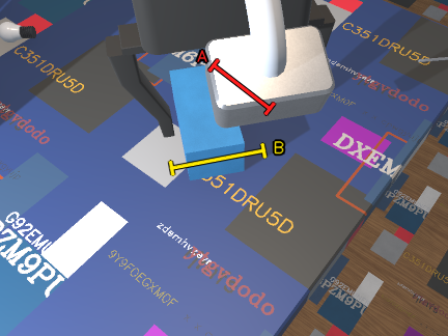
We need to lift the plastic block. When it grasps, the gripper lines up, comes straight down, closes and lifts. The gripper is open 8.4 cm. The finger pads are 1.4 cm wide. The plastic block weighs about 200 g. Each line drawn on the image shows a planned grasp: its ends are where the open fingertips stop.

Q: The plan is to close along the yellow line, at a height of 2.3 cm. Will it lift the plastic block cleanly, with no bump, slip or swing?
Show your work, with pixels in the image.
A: Open fingertips: (171, 168) and (263, 150)
Way in: clear.
The fingers overlap it by 1.7 cm from their tips.
Width at the pads: 5.0 cm
Once gripped, the pads press on it head-on.
Weight: about 200 g
Center of mass: (205, 119), 5.1 cm horizontally from the middle of where it's gripped
The pads can hold that.
Answer: Yes.
